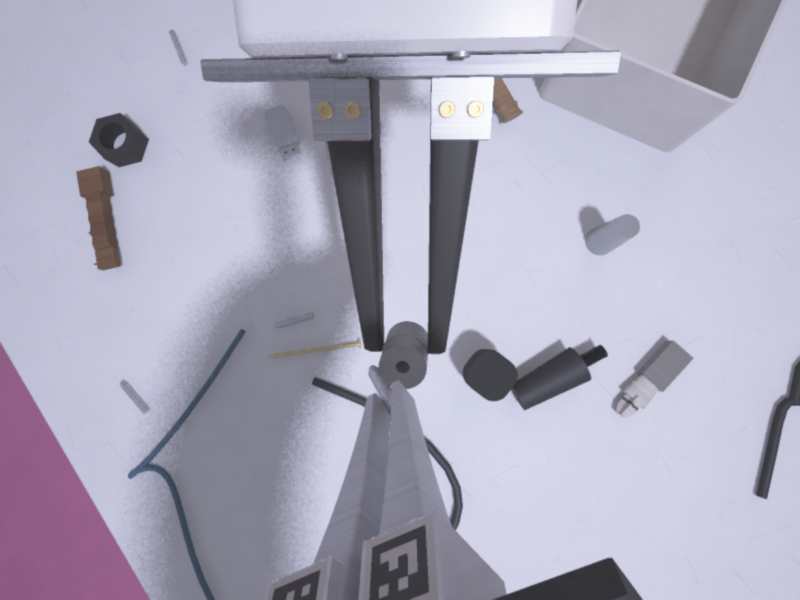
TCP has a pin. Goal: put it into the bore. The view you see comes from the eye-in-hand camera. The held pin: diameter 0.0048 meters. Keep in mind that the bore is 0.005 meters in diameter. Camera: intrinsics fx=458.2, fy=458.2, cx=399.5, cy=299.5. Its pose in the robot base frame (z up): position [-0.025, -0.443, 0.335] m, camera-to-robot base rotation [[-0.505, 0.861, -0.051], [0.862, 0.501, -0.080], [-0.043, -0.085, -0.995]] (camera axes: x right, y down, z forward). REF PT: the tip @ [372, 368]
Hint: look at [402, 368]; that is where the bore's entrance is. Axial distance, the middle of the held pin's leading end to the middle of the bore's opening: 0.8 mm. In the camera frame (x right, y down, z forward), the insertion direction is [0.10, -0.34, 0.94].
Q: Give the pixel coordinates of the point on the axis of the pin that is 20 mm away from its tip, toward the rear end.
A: [389, 398]
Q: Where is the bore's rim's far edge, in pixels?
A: [400, 373]
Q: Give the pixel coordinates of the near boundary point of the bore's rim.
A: [404, 362]
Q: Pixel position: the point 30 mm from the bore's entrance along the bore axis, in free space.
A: [393, 414]
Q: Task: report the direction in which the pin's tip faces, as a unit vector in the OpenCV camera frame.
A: [-0.32, -0.35, 0.88]
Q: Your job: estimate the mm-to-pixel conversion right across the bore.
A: 2.7
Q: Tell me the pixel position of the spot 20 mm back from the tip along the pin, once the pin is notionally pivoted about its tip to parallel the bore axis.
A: [362, 398]
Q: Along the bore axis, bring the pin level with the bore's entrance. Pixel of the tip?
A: [372, 367]
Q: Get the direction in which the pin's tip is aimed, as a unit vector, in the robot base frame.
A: [-0.19, -0.52, -0.83]
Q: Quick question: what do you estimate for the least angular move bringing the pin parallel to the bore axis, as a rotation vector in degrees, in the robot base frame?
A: [20, 9, -10]
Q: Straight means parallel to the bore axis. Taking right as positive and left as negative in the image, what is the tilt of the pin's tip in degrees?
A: -24°
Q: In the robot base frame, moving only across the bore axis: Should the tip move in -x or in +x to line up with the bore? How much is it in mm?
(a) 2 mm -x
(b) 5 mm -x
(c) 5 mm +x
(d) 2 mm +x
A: b
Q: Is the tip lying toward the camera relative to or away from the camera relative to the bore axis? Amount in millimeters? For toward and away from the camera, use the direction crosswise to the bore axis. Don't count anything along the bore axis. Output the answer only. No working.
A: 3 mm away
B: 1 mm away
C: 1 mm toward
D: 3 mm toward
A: A
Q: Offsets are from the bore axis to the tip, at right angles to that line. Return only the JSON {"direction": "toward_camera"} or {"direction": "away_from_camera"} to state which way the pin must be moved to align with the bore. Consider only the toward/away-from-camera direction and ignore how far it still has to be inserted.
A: {"direction": "toward_camera"}
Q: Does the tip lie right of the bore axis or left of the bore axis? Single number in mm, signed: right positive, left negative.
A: -11
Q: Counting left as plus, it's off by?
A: 11 mm
